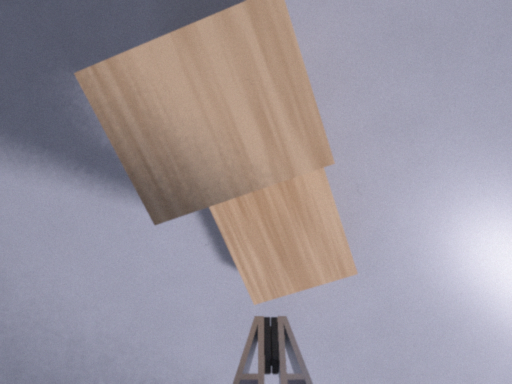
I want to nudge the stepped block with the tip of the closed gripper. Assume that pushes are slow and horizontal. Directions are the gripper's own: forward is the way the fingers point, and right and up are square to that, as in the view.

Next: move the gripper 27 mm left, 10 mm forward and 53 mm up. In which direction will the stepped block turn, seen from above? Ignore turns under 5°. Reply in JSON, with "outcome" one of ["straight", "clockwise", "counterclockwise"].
{"outcome": "clockwise"}

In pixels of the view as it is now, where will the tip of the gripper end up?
[169, 162]

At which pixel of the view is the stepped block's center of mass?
[244, 143]

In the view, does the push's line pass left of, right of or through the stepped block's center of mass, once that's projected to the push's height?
Left of it
